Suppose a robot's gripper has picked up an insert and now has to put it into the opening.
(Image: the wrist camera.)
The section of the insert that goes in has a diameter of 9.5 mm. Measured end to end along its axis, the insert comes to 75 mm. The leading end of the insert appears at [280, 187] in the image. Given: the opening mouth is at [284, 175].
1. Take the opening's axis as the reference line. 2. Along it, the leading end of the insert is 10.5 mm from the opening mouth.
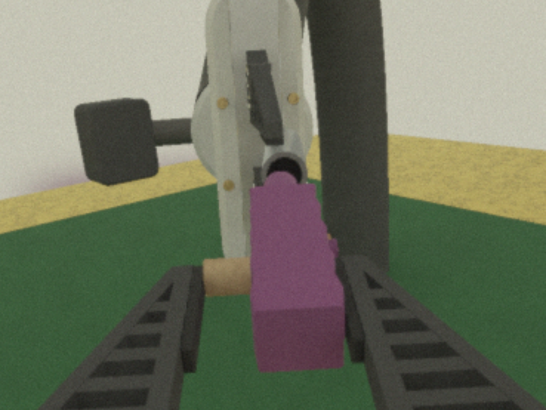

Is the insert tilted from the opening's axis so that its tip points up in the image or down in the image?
Up

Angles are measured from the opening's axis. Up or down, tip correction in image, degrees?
Down 8.0°

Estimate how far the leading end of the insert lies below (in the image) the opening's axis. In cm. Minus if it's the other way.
0.1

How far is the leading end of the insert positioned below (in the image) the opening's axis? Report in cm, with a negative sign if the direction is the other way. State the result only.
0.1

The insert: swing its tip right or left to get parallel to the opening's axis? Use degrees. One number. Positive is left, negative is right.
-2.8

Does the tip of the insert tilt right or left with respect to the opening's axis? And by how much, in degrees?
Left, 2.8°

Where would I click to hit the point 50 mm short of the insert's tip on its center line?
[291, 272]

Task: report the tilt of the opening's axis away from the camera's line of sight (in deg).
11.2°

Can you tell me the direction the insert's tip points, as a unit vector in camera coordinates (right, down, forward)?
[-0.02, -0.48, 0.88]

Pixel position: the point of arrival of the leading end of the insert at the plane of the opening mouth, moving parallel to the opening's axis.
[280, 179]
